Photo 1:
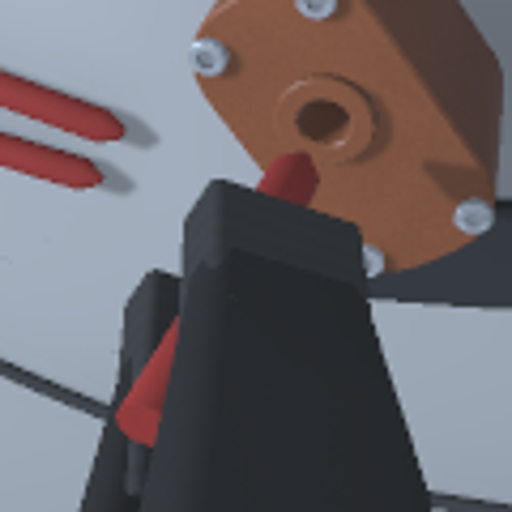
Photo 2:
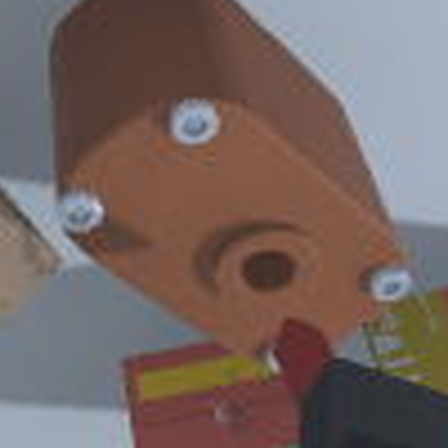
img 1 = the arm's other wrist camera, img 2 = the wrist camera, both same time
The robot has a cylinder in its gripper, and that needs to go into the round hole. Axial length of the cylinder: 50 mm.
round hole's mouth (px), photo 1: (324, 123)
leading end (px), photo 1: (303, 158)
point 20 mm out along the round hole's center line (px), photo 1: (294, 206)
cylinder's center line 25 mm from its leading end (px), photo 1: (238, 275)
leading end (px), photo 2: (290, 324)
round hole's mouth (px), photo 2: (267, 272)
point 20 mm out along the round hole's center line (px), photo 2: (299, 384)
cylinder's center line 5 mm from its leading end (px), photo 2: (302, 350)
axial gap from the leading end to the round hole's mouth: 9.6 mm
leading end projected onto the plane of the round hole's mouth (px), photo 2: (274, 273)
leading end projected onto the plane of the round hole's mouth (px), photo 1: (317, 121)

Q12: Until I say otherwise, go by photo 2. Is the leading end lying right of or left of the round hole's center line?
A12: right

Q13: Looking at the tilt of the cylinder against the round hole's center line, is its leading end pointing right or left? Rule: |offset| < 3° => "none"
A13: left

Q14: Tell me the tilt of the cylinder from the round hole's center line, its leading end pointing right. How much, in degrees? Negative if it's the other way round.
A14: -6

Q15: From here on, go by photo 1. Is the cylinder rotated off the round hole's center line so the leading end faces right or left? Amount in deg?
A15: 5° right

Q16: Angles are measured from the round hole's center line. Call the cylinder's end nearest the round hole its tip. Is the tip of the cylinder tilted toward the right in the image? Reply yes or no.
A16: yes

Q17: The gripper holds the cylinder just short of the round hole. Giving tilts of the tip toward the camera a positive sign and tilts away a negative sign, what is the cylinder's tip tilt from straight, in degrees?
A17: +3°

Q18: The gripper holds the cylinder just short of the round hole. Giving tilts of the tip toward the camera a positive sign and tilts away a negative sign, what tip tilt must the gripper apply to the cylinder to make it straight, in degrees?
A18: -3°

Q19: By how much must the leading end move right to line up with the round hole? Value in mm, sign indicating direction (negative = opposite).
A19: 1.1

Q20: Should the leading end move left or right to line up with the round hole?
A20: right
